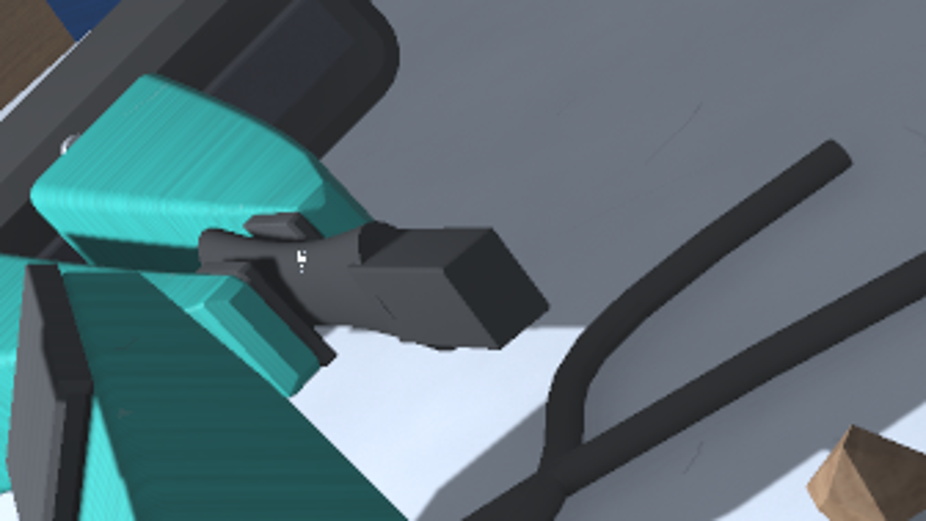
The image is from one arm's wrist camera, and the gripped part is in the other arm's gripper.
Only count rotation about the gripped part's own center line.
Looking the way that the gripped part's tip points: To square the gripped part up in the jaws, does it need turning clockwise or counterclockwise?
clockwise
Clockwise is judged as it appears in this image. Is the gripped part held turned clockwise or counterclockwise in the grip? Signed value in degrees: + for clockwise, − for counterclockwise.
6
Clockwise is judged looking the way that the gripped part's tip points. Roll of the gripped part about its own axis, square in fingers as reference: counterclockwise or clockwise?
counterclockwise
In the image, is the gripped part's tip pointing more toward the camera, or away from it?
toward
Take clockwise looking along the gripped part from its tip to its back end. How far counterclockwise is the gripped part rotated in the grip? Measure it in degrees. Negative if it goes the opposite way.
-6
